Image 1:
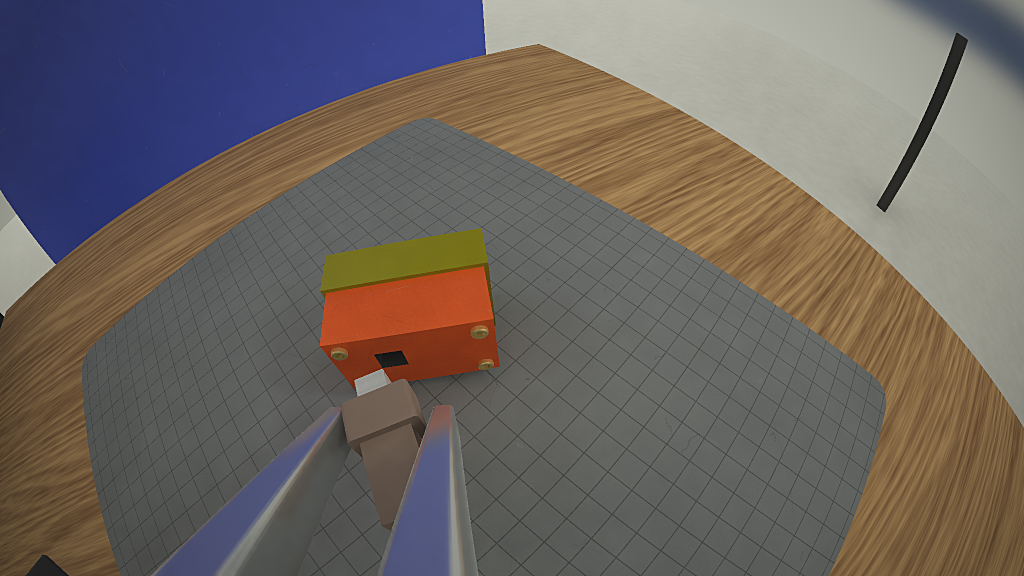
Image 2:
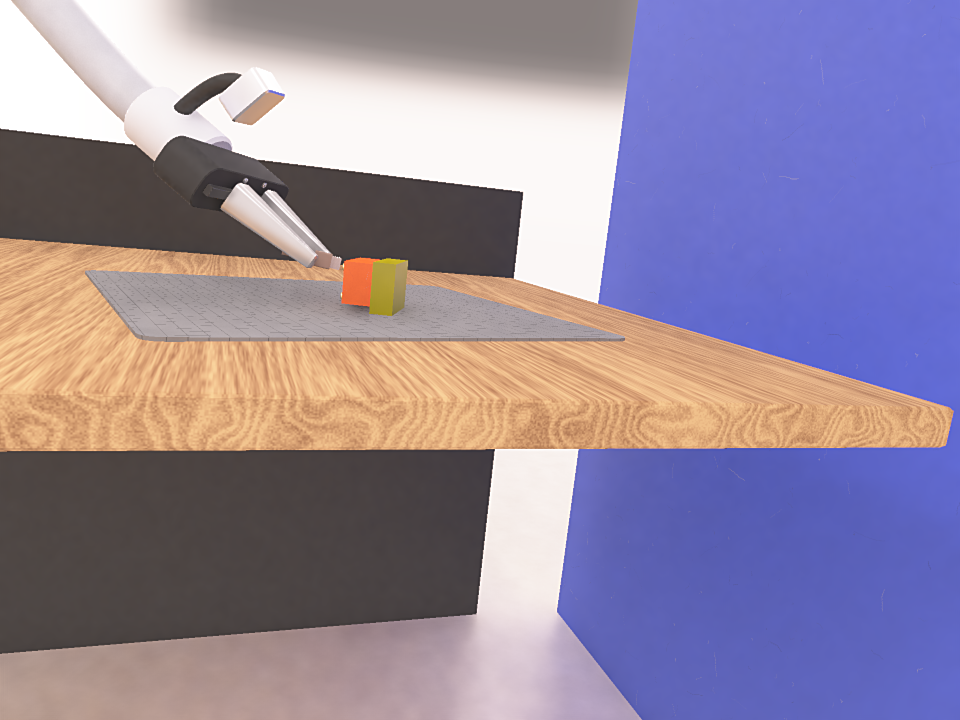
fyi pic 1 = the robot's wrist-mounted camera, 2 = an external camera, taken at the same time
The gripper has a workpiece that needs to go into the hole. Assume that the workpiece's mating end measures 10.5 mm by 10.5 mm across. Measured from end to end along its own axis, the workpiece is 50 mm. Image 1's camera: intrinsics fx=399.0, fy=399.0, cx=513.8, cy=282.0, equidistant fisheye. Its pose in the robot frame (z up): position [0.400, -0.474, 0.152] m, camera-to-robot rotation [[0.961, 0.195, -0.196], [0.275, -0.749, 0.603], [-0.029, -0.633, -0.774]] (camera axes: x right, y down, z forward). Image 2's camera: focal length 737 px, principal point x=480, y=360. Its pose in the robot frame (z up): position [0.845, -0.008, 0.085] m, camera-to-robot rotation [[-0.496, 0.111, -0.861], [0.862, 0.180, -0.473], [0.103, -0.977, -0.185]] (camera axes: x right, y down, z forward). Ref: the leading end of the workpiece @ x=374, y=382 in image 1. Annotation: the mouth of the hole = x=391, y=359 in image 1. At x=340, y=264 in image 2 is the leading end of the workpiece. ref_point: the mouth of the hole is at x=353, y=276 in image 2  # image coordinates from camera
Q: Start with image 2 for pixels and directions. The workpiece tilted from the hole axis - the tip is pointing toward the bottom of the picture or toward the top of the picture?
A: down
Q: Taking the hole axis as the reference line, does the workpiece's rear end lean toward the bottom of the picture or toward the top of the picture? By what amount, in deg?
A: up, 8°
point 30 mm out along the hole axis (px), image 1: x=395, y=435
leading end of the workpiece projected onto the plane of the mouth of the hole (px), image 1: x=374, y=348
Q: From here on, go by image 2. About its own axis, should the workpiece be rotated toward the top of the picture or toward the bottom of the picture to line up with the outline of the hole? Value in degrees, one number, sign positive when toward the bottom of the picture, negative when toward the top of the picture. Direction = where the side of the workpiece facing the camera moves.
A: 3
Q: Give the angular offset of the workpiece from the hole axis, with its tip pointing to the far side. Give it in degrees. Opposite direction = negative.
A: 15
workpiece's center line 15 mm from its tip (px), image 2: x=323, y=259
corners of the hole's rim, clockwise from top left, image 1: x=373, y=354, x=401, y=350, x=409, y=364, x=382, y=368
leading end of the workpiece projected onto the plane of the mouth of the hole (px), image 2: x=355, y=265
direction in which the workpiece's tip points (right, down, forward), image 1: [-0.42, -0.58, 0.70]
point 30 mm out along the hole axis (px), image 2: x=320, y=273
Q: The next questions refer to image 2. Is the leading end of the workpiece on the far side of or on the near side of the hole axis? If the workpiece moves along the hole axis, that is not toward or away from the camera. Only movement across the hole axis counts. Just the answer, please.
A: far side
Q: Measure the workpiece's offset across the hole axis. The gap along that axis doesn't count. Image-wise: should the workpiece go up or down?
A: Down
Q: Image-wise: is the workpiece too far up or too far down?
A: Too far up
